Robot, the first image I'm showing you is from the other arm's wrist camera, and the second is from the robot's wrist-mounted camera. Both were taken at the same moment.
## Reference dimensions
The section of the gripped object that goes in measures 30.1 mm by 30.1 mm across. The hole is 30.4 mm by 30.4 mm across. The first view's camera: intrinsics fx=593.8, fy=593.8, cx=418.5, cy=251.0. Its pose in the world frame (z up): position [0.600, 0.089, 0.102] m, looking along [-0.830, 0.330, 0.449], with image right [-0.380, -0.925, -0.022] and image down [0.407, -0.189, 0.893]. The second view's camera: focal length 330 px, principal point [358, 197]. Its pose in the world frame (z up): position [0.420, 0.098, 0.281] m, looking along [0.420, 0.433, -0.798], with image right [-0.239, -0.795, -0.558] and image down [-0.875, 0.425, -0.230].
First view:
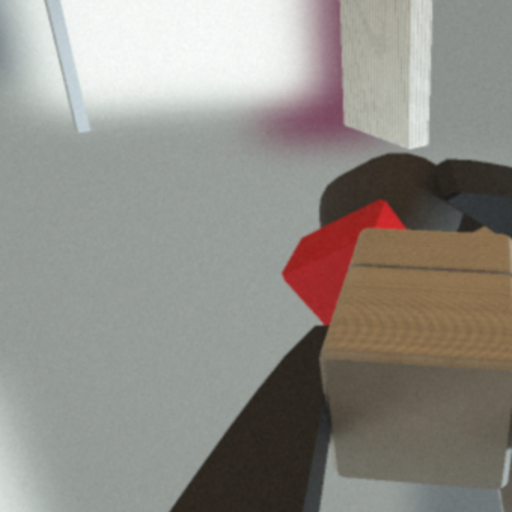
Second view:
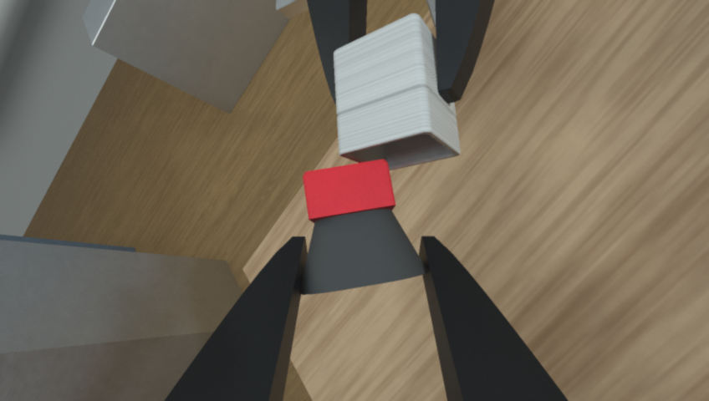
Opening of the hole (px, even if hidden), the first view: [434, 291]
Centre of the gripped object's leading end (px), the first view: [355, 297]
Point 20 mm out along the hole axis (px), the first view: [439, 247]
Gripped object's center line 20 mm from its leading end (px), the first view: [373, 252]
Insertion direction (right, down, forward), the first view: [-0.09, 0.55, -0.83]
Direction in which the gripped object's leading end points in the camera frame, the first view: [-0.17, 0.59, -0.79]
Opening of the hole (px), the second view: [402, 155]
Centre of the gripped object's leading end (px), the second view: [346, 175]
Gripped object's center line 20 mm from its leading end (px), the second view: [354, 225]
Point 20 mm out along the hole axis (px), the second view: [406, 207]
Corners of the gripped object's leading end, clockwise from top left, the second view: [303, 171], [385, 158], [380, 177], [314, 188]
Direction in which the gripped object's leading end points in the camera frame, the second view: [-0.16, -0.97, 0.17]
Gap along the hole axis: 5.0 mm
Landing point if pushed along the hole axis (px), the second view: [345, 162]
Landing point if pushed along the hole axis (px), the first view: [352, 309]
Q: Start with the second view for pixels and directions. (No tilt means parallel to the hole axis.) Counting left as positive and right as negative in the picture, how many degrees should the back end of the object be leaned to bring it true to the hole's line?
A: 6°
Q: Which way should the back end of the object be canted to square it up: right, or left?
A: It should be canted left.
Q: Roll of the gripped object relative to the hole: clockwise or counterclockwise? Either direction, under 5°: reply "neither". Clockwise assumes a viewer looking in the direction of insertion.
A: Clockwise
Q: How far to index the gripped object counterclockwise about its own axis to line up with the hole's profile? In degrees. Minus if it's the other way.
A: 33
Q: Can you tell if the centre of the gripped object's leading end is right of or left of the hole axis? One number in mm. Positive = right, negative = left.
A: -21.8
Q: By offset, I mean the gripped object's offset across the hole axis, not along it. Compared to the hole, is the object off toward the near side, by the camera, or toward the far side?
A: Toward the far side, 4.0 mm.
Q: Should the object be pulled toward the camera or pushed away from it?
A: pulled
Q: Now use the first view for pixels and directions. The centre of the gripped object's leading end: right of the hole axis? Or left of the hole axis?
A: Left
